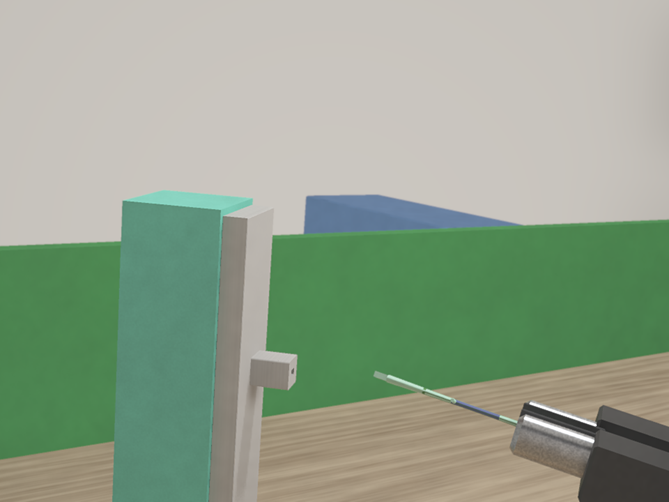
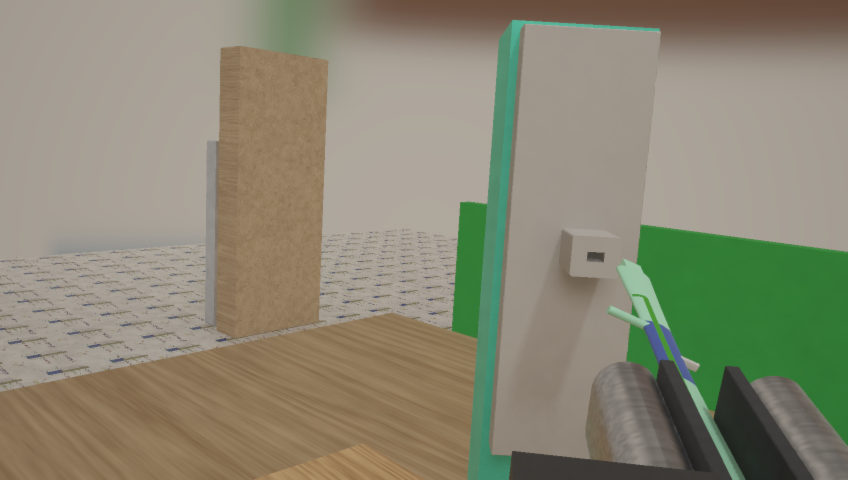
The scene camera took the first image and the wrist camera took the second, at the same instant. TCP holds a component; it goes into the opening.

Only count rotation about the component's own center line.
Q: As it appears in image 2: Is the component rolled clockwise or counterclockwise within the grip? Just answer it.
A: Clockwise
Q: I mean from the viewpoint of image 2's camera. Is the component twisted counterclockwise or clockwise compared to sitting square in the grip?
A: Clockwise
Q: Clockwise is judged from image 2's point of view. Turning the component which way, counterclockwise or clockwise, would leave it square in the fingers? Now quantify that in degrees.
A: Counterclockwise, 20 degrees
